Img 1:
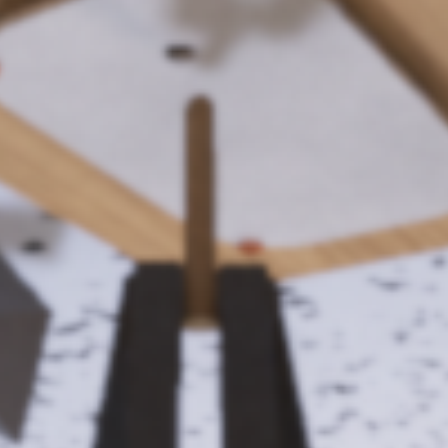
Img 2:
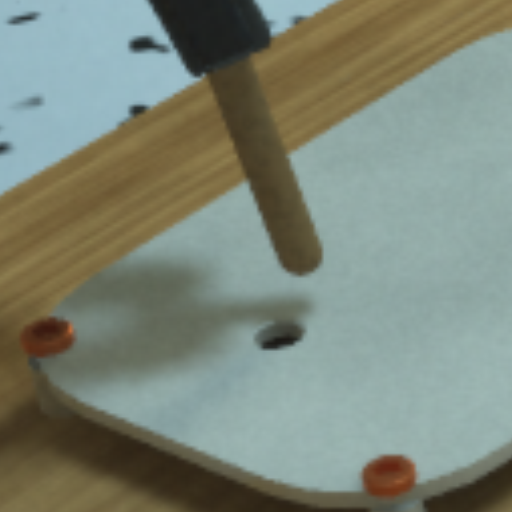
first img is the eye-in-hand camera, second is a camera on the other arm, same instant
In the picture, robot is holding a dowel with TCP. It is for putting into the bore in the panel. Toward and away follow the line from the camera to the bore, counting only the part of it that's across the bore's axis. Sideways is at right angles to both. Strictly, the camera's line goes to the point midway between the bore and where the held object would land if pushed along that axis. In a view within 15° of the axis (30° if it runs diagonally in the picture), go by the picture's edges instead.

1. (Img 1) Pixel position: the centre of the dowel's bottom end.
[200, 97]
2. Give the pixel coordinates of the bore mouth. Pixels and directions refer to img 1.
[180, 54]
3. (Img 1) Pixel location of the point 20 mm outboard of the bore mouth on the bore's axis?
[173, 180]
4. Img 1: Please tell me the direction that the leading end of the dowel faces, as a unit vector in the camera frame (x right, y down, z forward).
[0.01, -0.77, 0.64]
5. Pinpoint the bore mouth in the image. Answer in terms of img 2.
[278, 333]
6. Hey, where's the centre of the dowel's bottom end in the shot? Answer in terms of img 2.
[306, 271]
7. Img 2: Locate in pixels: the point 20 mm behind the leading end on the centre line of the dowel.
[242, 103]
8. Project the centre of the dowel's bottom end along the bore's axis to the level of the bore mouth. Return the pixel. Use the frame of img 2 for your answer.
[315, 307]
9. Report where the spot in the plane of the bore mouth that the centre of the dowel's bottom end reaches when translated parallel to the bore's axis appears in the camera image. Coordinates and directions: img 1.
[201, 70]
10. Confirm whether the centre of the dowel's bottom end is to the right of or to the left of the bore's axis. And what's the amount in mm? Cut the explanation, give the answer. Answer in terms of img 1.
right, 3 mm
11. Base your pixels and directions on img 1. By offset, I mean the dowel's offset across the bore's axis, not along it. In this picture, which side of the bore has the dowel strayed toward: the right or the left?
It has strayed toward the right.
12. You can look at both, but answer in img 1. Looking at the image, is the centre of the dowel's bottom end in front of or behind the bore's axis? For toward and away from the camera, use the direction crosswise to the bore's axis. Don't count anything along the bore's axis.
behind
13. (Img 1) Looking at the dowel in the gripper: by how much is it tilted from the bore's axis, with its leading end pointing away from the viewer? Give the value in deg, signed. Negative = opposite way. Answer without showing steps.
7
